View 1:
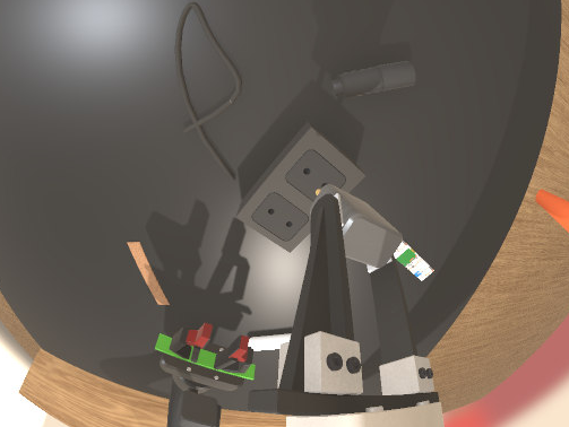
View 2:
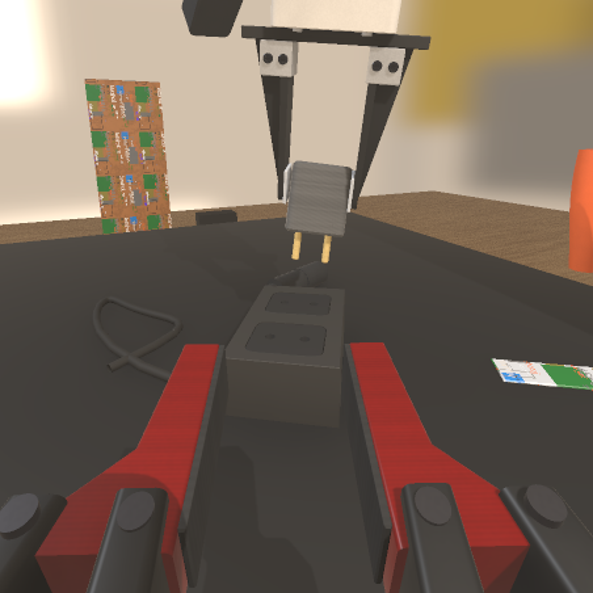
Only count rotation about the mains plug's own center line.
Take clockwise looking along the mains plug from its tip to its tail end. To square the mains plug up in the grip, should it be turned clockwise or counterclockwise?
Counterclockwise
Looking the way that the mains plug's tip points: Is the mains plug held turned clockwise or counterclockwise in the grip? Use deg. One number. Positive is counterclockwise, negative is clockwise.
+10
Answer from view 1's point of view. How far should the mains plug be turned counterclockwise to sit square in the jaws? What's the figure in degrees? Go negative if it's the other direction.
-10
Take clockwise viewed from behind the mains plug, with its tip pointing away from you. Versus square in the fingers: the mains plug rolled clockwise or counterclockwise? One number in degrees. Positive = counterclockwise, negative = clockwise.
+10
